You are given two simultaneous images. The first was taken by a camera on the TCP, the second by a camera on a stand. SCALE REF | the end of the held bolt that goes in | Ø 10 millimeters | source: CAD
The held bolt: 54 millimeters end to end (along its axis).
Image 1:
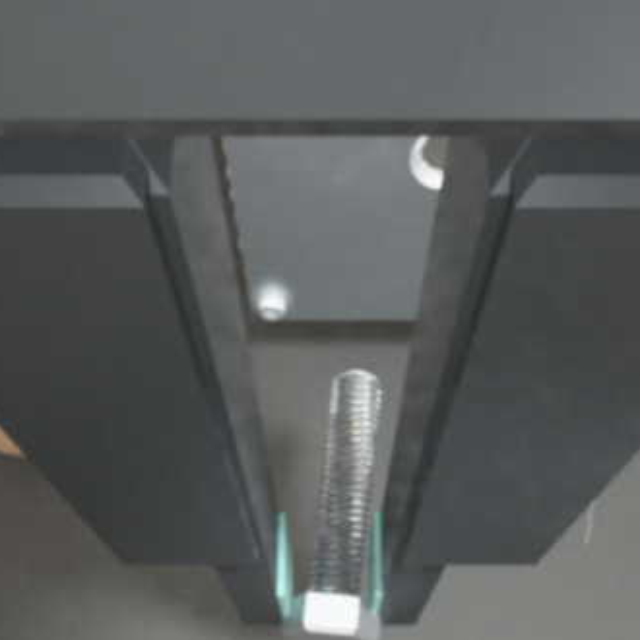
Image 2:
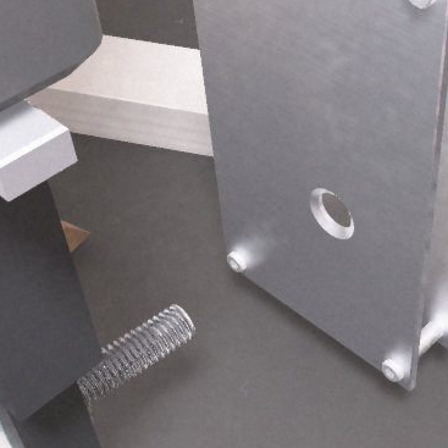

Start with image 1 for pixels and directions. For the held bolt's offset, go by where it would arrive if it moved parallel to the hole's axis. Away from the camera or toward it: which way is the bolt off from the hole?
away
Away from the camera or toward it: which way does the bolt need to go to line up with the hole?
toward
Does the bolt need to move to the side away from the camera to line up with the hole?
No
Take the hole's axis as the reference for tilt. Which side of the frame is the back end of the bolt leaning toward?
Left
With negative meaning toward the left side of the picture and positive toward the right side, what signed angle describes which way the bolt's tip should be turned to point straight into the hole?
-6°
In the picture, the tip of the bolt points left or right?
right
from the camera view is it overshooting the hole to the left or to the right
to the left
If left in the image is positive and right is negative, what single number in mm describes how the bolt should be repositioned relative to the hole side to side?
-19.3 mm
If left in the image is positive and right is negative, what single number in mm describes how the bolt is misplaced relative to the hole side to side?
+19.3 mm
